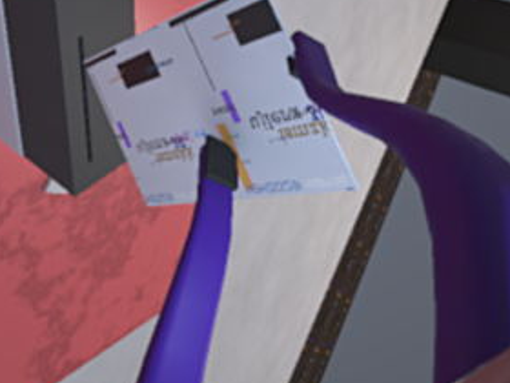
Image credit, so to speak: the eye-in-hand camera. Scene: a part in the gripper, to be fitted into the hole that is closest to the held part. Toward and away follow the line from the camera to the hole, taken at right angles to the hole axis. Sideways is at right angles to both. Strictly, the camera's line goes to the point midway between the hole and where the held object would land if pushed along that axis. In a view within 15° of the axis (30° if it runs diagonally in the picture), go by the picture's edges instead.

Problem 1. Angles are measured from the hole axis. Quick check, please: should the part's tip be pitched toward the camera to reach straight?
Yes
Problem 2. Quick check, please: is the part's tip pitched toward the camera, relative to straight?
No
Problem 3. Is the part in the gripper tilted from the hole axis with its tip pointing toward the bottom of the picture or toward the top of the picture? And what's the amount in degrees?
Down, 22°
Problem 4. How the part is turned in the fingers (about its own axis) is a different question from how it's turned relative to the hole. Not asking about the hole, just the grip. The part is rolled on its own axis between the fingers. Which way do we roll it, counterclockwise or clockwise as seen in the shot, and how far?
Clockwise, 30°
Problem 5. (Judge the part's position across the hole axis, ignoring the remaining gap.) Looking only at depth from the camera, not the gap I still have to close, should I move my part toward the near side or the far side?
Toward the far side.
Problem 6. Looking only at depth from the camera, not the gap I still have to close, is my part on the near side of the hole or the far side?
It's on the near side.
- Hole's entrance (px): (86, 102)
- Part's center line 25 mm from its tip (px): (157, 121)
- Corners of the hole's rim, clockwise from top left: (78, 39), (82, 37), (92, 158), (88, 161)
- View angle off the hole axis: 46°
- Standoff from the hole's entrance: 22.9 mm
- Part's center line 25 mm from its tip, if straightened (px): (167, 165)
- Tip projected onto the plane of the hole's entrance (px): (75, 107)
